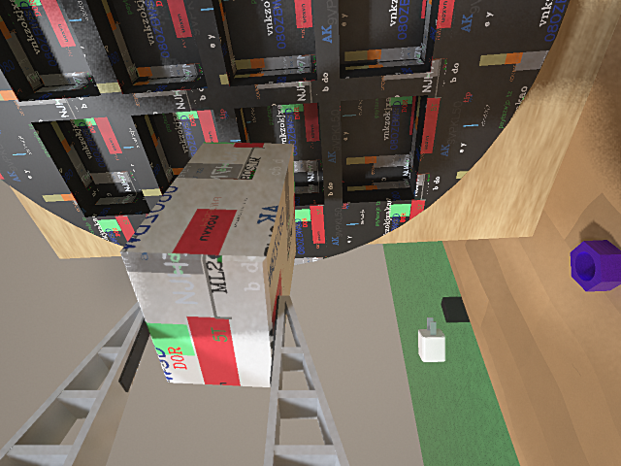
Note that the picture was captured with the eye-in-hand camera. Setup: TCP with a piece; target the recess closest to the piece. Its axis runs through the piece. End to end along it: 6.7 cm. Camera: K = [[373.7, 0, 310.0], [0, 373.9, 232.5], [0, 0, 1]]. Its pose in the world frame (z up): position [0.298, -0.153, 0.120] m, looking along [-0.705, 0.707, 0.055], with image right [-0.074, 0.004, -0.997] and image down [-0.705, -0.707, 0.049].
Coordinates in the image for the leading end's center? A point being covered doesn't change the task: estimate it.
(254, 199)
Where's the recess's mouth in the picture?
(283, 160)
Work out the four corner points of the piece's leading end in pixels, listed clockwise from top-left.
(207, 143), (291, 145), (294, 247), (223, 245)
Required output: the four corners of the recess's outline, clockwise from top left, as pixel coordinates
(233, 108), (318, 102), (324, 204), (254, 208)
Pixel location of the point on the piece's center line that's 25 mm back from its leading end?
(241, 235)
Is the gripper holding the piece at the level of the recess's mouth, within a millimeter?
No
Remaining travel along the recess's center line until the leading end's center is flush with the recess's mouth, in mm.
27.7 mm
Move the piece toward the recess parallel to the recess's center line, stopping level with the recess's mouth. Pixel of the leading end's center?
(262, 165)
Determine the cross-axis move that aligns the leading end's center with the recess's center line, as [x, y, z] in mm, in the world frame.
[1.8, 0.2, -10.1]
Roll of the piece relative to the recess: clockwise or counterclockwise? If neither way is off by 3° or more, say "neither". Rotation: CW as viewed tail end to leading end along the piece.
Clockwise
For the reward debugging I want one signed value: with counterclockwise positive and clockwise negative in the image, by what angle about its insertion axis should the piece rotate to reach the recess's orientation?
4°
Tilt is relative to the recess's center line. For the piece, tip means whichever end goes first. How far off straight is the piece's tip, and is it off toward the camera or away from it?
4°, away from the camera
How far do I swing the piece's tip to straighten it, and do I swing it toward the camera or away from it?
4°, toward the camera
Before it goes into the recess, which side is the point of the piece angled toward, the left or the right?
It's angled toward the right.
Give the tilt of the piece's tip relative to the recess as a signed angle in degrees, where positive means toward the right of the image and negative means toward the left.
+3°
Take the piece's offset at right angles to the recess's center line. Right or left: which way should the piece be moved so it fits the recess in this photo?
right
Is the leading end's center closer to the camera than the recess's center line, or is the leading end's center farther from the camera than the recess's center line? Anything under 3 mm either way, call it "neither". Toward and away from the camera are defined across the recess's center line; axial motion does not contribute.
Farther
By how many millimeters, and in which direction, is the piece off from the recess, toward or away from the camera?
4.6 mm away from the camera
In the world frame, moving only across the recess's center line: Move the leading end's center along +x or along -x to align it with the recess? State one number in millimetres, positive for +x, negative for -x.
1.8
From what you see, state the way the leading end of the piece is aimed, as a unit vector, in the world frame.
[-0.18, 0.98, -0.04]
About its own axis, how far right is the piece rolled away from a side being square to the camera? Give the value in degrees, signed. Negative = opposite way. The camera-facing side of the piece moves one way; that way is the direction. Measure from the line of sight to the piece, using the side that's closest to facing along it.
-21
